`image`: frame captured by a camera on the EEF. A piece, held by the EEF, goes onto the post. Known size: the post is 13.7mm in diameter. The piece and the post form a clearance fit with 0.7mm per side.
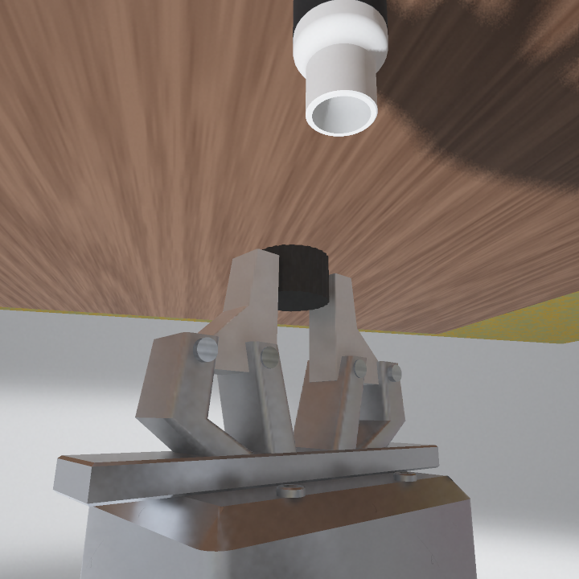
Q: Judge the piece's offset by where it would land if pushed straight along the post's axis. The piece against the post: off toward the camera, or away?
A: away

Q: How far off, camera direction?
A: 35.3 mm too far from the camera.

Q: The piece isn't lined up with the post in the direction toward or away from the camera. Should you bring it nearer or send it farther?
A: Nearer

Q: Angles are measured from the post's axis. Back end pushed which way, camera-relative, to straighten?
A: Away from the camera.

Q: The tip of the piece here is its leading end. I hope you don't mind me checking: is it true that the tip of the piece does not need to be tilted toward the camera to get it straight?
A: No

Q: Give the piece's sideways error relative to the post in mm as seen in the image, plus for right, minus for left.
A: -10.9 mm

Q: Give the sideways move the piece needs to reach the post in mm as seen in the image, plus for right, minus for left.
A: +10.9 mm

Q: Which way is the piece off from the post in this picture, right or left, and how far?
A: Left, 10.9 mm
